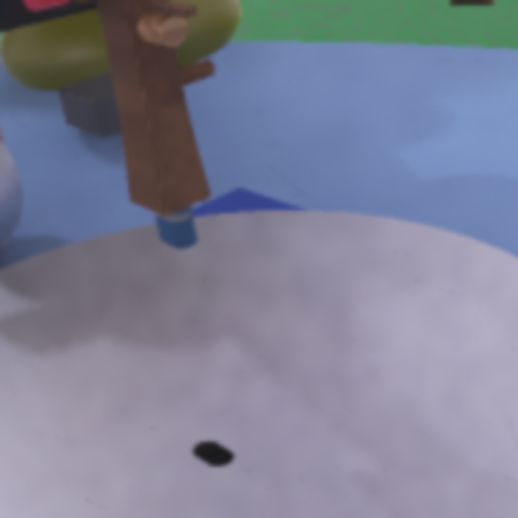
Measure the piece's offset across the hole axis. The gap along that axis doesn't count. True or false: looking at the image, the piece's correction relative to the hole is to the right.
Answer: False

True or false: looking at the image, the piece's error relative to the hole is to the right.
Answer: True

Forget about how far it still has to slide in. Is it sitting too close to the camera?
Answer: No
